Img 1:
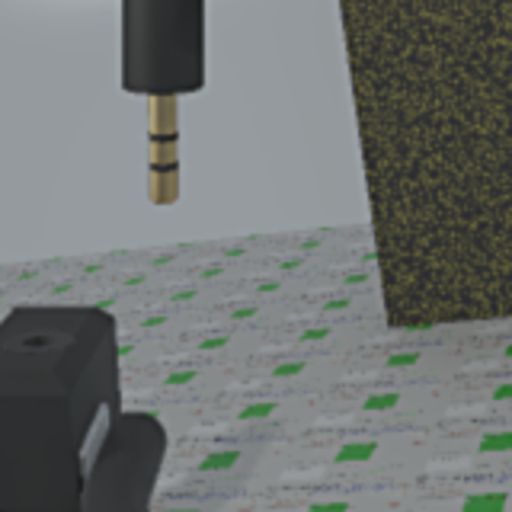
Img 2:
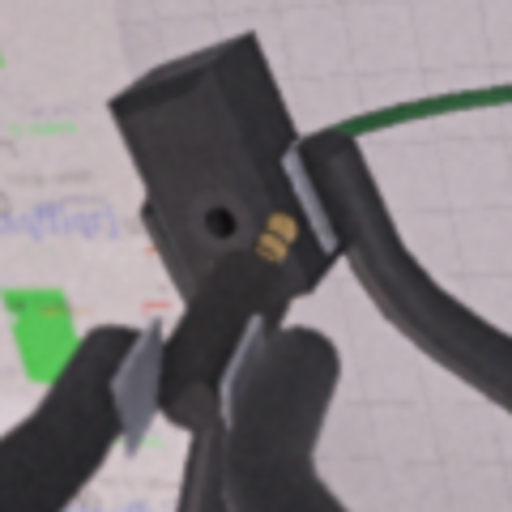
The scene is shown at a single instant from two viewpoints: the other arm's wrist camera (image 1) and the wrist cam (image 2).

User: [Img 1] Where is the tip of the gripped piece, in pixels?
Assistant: (163, 202)
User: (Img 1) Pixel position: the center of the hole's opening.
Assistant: (38, 341)
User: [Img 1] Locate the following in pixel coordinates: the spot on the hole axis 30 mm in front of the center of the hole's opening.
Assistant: (22, 94)
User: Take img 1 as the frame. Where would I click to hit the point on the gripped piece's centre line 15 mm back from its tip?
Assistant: (162, 77)
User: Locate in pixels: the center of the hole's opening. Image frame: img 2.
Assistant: (220, 222)
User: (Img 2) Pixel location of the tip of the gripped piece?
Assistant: (281, 226)
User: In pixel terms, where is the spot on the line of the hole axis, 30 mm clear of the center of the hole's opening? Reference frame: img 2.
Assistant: (119, 326)
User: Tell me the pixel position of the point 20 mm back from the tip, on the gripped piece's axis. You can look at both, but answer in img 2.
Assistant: (232, 319)
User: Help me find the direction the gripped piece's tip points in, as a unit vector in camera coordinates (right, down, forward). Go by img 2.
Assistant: [0.06, -0.42, 0.91]
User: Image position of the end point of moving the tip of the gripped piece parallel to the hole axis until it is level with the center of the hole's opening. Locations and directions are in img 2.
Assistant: (328, 174)
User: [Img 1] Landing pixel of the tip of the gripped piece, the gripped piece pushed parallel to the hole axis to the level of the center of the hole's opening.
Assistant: (170, 336)
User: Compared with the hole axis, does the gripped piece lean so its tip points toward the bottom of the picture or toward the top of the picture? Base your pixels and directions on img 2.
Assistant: up
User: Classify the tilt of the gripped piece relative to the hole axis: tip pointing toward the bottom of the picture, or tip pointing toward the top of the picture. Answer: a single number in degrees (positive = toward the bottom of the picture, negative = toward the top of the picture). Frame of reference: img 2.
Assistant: -5.4
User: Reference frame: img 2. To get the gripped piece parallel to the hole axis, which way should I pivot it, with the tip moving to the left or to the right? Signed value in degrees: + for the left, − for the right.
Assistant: -4.7
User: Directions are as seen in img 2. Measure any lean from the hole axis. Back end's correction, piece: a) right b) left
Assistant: b
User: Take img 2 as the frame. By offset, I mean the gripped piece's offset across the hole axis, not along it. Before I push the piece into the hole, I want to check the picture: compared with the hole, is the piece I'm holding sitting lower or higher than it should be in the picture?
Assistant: higher
